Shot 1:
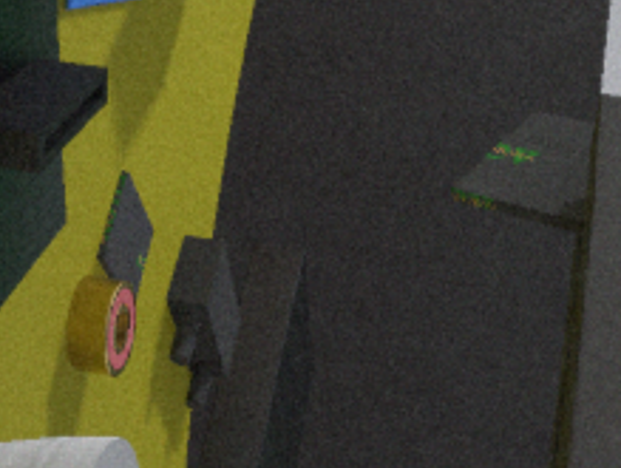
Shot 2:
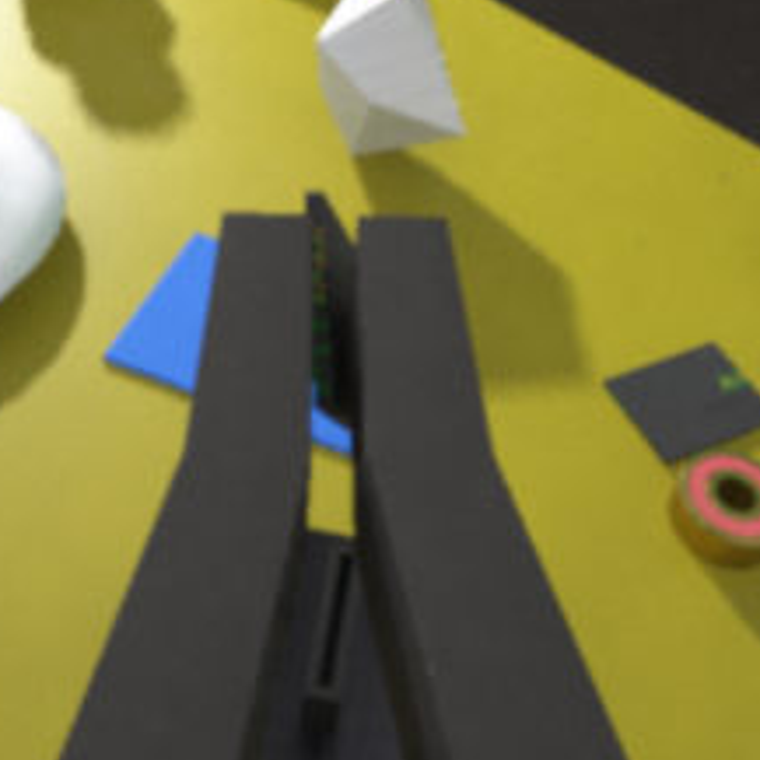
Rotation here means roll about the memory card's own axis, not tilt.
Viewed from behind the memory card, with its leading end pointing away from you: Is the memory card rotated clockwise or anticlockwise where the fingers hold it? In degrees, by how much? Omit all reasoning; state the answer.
3° anticlockwise
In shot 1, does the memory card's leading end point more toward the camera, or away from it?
Away
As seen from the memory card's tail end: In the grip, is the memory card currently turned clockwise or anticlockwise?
Anticlockwise
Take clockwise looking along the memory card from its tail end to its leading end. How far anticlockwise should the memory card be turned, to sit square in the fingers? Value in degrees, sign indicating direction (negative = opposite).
-3
